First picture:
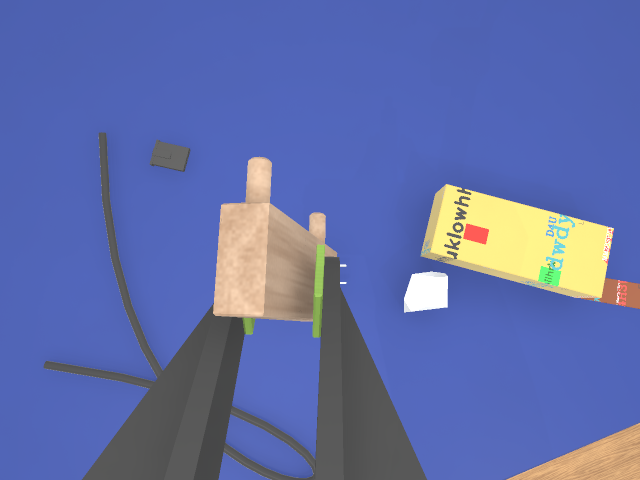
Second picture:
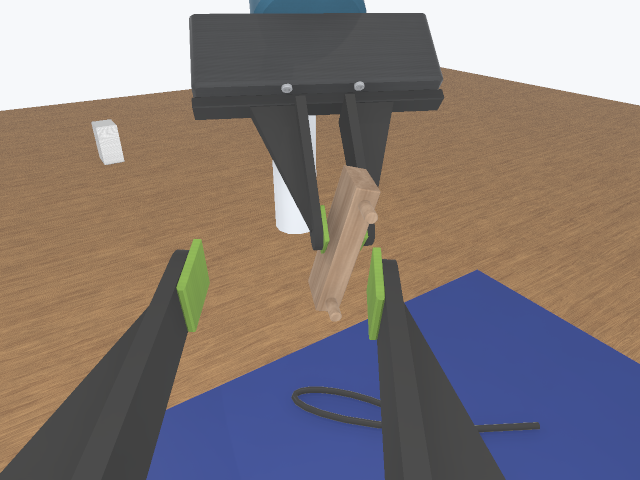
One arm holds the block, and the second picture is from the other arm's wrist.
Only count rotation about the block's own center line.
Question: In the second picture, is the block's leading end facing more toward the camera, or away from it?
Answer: Toward
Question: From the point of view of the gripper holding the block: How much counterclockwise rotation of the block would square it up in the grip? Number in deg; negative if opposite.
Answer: -15
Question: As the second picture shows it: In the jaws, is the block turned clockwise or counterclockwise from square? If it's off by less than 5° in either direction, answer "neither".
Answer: Clockwise
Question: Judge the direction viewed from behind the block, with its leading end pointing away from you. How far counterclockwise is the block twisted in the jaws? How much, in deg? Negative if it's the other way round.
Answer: +15
